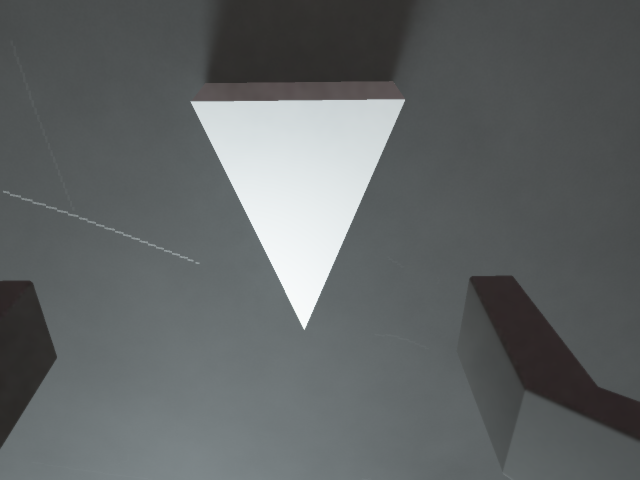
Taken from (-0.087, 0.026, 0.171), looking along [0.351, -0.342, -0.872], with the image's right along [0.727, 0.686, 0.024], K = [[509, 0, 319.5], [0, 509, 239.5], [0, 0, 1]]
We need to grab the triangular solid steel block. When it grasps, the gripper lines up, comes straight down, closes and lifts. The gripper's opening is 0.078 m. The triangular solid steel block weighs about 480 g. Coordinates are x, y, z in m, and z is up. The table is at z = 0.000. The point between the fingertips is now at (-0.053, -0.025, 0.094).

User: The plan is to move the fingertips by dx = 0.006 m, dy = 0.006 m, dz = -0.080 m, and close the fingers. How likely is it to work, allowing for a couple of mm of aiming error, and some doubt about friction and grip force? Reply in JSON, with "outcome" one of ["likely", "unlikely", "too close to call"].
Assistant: {"outcome": "likely"}

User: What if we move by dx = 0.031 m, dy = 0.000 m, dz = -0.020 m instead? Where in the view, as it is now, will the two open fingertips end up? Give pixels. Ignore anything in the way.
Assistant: (200, 338) and (520, 334)

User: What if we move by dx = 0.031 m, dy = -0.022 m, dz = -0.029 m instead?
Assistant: (157, 362) and (442, 358)
